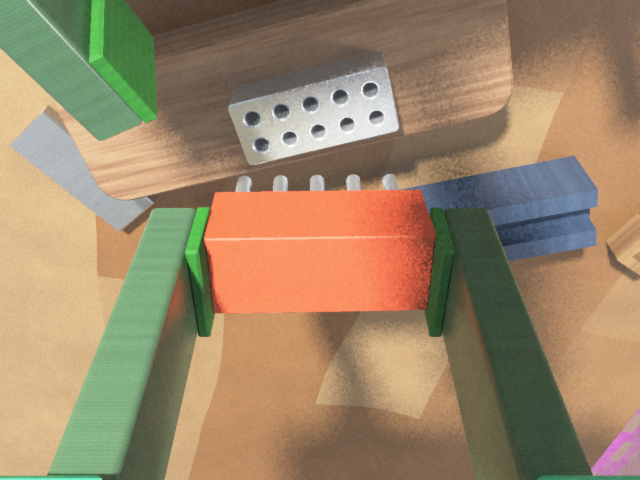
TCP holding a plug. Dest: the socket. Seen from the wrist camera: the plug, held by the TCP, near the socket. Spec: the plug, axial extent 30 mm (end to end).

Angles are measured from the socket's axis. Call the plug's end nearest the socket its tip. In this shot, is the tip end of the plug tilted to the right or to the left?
It's tilted to the left.

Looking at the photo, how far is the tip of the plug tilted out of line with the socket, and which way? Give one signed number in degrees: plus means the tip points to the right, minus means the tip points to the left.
-2°

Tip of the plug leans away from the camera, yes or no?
Yes

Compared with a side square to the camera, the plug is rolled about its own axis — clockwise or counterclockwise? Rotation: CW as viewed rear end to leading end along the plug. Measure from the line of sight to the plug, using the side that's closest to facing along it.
clockwise

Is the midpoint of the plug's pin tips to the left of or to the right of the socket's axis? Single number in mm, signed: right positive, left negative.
0.9

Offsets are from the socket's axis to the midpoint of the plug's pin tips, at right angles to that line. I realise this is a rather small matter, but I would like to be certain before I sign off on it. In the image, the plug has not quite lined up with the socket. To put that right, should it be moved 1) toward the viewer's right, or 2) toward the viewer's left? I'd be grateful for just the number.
2

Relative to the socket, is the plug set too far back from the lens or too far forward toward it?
Too far back from the lens, 3.4 mm.

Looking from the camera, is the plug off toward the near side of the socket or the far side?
Far side

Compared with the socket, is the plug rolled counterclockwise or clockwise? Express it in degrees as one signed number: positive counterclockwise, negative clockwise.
-15

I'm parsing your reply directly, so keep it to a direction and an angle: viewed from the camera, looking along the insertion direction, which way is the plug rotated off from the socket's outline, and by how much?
clockwise 15°

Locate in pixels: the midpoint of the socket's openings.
(314, 118)

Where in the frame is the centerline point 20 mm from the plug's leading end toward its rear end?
(319, 245)

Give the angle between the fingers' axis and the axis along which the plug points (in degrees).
4

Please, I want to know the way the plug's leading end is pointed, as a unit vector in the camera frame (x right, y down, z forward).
[-0.03, -0.54, 0.84]

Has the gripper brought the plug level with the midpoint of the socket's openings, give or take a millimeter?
no

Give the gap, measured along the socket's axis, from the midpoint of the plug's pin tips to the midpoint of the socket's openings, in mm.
33.8

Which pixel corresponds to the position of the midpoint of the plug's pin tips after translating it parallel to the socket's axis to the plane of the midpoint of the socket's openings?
(317, 130)

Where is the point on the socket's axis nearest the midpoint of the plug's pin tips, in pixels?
(313, 183)

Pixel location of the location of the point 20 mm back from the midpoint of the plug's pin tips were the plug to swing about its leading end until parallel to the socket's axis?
(316, 250)
